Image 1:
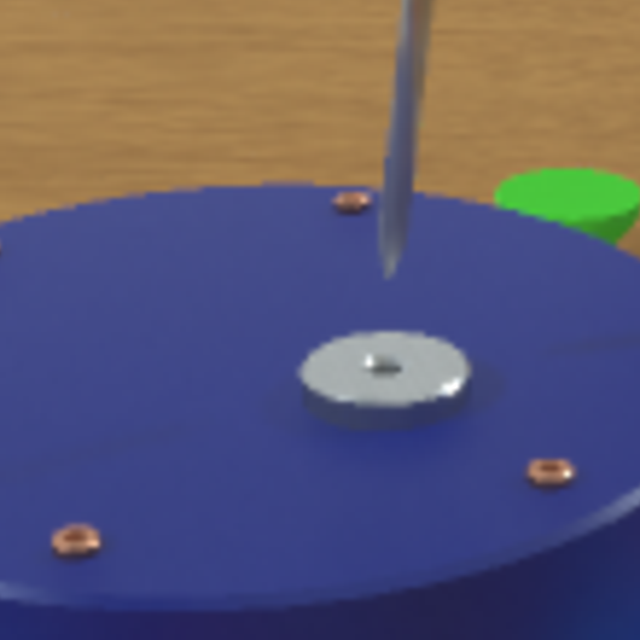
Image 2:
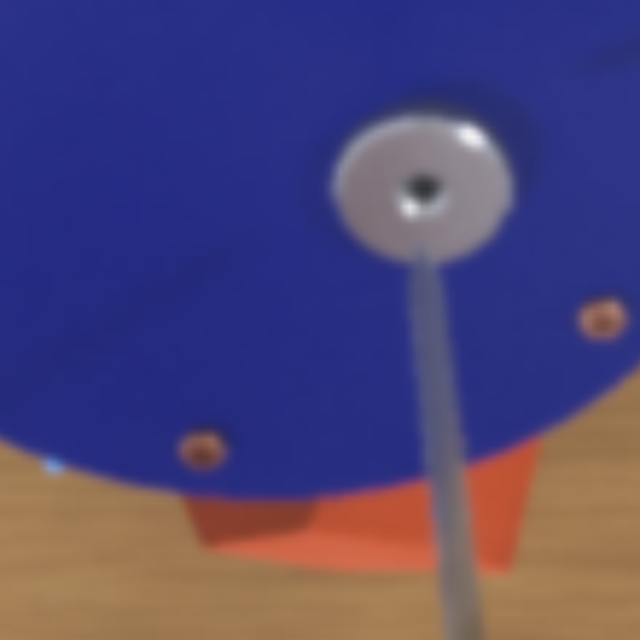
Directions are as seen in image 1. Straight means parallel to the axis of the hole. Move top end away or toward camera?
away
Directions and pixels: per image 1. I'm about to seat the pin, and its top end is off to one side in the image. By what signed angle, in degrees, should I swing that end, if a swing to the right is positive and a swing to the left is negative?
-6.0°
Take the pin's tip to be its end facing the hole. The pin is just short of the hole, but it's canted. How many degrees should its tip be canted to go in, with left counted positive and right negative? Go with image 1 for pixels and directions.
-6.0°
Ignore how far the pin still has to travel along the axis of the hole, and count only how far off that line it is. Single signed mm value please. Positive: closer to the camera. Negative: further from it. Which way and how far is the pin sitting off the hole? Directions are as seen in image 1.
-1.8
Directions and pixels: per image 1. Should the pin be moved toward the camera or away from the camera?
toward the camera
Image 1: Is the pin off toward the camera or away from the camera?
away from the camera
